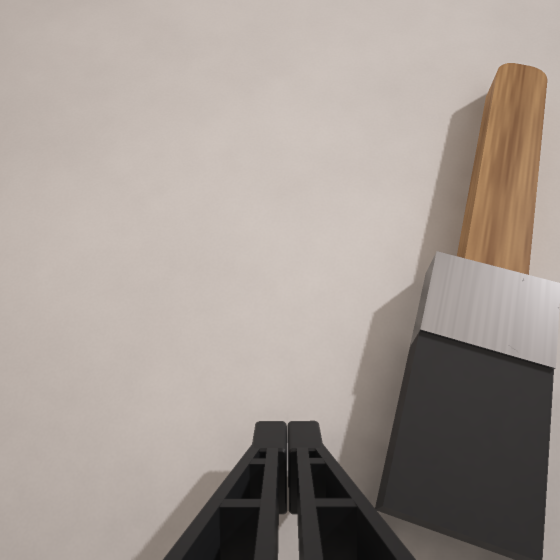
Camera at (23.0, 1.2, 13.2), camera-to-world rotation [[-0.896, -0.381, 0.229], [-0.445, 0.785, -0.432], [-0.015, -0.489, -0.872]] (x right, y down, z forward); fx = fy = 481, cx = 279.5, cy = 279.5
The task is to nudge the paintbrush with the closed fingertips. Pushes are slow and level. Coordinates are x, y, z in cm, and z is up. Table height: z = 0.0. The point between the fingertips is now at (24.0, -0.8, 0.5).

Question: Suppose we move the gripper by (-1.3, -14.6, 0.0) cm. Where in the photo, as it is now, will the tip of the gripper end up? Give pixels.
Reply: (488, 101)

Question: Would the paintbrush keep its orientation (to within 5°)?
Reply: Yes
